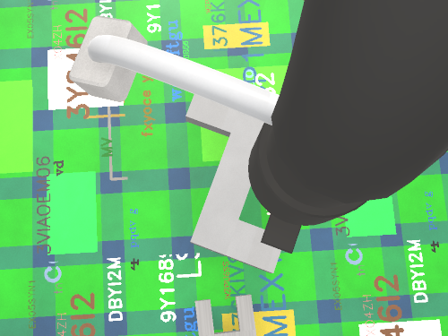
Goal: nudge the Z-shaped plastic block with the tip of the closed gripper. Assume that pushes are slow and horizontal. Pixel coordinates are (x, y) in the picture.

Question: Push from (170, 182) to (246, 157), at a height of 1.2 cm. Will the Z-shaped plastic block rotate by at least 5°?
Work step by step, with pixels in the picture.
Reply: In the picture, it goes mostly right.
The center of mass is at (233, 177).
The push's line passes above the center of mass.
Pushing right, above the center of mass, turns it clockwise.
Answer: Yes.
